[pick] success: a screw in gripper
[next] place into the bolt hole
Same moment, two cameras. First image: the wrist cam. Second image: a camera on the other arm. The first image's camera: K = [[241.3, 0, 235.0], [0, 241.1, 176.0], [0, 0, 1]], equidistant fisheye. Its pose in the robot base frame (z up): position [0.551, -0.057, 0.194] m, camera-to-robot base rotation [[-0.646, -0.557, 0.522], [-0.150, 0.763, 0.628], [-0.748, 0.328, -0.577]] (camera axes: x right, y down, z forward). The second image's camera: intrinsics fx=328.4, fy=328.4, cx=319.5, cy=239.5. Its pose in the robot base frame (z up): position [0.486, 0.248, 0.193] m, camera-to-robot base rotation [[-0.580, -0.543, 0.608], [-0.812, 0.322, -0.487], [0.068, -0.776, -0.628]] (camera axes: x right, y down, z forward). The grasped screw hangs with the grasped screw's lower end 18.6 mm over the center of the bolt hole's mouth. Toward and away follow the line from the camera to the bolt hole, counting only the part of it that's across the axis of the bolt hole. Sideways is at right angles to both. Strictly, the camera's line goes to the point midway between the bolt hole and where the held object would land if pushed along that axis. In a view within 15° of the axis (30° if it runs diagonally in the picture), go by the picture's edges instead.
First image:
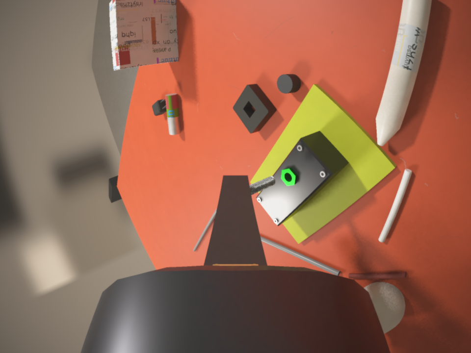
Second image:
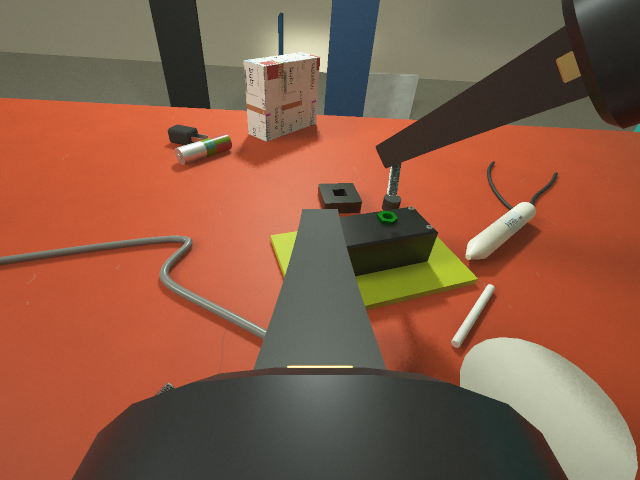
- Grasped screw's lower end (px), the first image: (272, 180)
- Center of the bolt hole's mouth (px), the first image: (288, 177)
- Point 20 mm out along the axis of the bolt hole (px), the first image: (273, 185)
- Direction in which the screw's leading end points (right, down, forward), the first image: [0.80, -0.31, 0.51]
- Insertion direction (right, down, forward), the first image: [0.75, -0.33, 0.58]
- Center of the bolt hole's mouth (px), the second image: (387, 216)
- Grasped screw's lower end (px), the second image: (391, 194)
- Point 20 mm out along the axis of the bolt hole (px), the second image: (392, 195)
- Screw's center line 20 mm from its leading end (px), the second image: (395, 170)
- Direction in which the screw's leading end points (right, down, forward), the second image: [0.01, 0.81, 0.59]
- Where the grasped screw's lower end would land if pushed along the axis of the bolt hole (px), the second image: (387, 213)
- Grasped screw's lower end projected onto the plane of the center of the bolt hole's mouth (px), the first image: (286, 173)
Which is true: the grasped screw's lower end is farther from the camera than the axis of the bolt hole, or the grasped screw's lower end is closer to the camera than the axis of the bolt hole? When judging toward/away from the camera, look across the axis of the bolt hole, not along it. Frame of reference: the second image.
Farther
